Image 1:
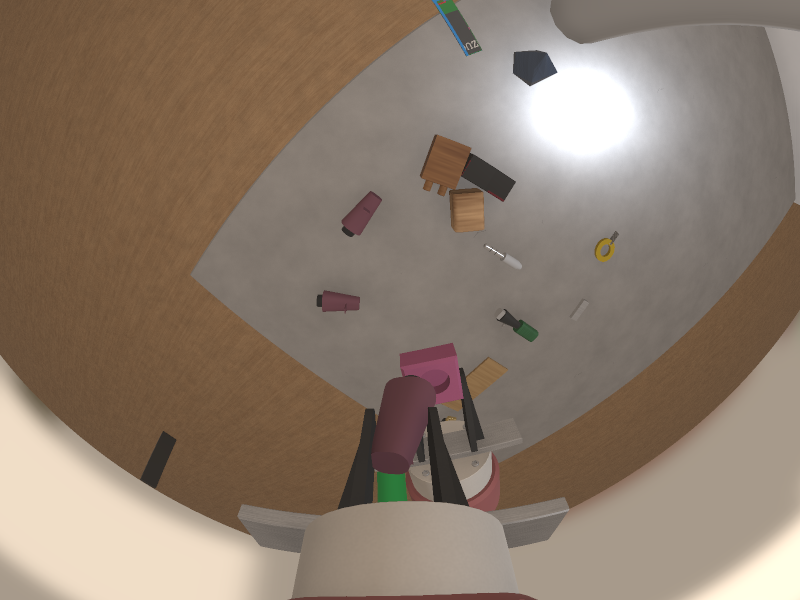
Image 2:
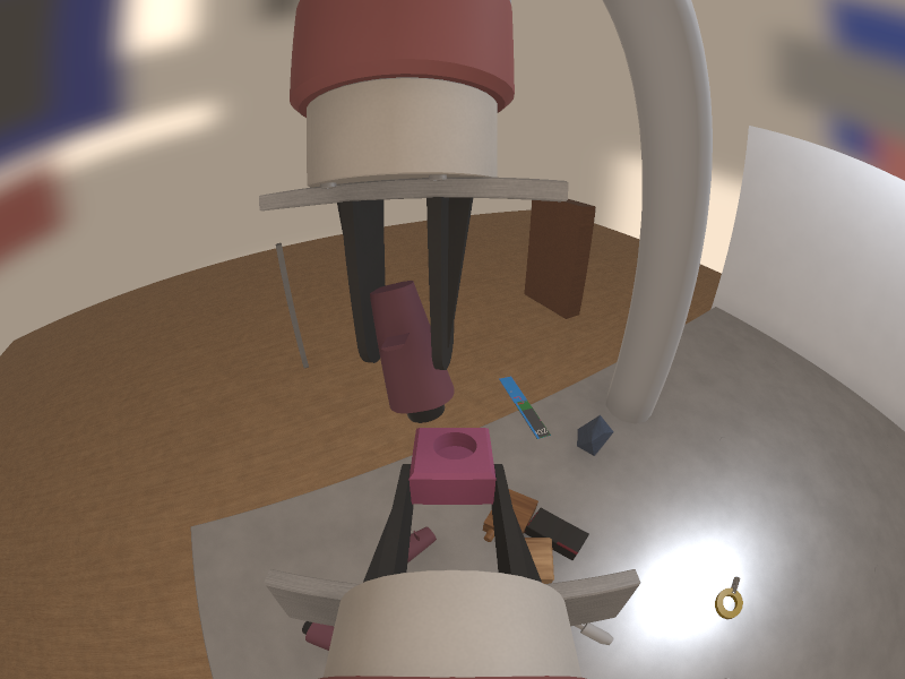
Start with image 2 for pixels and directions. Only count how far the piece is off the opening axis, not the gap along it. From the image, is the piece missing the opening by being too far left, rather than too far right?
Yes

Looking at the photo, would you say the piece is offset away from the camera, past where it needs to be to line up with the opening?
Yes

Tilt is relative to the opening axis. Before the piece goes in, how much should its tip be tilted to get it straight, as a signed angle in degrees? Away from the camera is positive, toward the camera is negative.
+3°

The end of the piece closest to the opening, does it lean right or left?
It leans right.

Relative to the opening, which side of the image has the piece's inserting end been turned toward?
Right
